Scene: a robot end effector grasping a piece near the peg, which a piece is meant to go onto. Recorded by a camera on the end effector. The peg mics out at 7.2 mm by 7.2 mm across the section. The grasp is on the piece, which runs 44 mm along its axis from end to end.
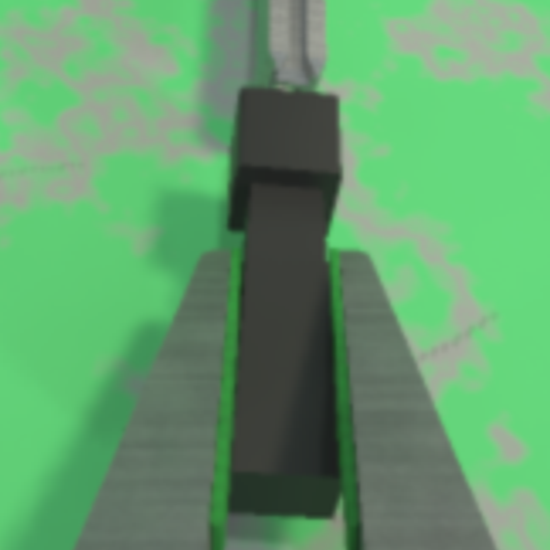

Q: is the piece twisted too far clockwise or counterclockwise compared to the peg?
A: counterclockwise
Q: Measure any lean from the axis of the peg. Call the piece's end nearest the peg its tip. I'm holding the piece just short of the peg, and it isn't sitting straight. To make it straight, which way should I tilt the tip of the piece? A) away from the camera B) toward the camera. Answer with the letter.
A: A
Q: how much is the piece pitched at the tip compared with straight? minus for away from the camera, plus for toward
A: +3°
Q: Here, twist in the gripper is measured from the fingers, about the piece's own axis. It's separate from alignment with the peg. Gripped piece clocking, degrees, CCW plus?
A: -8°
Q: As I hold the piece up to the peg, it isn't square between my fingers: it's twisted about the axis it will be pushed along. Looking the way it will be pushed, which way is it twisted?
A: Clockwise
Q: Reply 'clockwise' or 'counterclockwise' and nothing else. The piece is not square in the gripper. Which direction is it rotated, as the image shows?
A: clockwise
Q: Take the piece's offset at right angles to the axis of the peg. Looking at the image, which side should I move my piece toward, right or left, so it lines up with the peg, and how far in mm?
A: Right, 0.9 mm
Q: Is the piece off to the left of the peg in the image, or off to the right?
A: It's off to the left.
